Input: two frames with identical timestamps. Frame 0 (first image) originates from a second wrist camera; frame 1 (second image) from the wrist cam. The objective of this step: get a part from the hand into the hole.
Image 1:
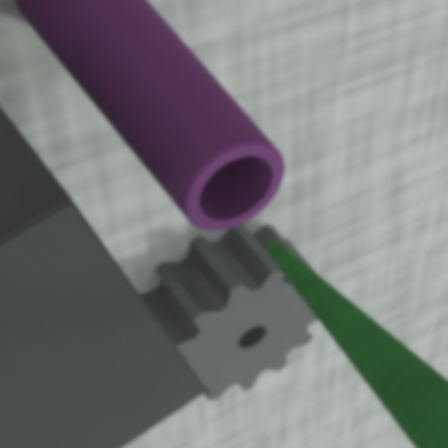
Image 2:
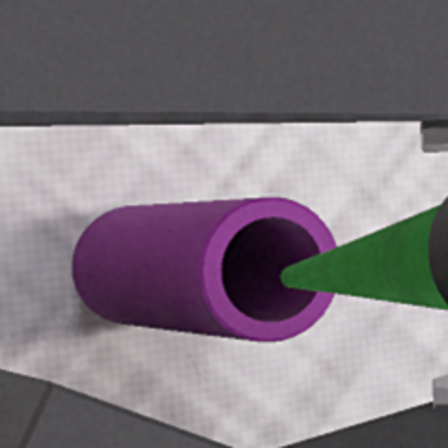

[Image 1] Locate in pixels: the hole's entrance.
[236, 188]
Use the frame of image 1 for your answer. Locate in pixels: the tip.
[273, 247]
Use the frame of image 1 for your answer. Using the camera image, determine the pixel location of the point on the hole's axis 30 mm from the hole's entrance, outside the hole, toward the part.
[355, 329]
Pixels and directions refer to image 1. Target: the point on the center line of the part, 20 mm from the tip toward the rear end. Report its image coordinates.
[362, 339]
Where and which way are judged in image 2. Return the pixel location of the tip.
[291, 276]
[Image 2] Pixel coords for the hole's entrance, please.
[272, 269]
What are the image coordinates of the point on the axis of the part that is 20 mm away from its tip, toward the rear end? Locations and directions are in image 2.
[373, 266]
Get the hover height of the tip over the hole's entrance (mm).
14
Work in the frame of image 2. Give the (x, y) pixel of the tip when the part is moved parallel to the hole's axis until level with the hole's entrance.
[241, 274]
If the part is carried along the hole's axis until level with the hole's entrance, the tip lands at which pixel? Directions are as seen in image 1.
[219, 183]
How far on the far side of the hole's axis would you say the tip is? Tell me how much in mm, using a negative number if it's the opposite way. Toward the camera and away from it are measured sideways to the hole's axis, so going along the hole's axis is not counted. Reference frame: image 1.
-3
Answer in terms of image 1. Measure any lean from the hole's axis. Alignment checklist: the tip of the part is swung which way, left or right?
left
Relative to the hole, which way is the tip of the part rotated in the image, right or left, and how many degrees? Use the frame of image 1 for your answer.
Left, 4 degrees
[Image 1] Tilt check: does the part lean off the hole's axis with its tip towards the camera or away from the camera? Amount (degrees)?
1° away
